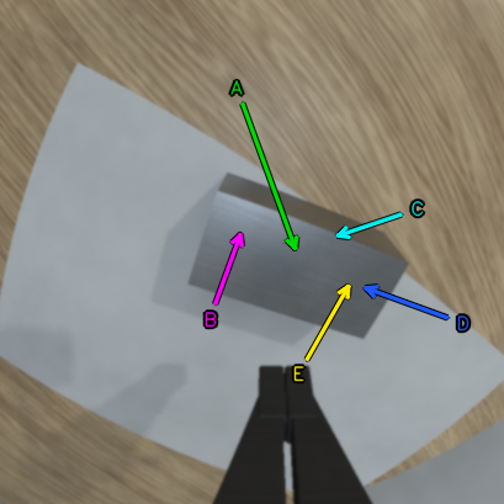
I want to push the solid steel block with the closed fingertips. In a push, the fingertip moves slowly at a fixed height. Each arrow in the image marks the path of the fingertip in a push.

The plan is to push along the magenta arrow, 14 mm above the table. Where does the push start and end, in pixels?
From (215, 303) to (240, 234)

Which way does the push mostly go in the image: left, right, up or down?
up

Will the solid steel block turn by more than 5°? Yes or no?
Yes
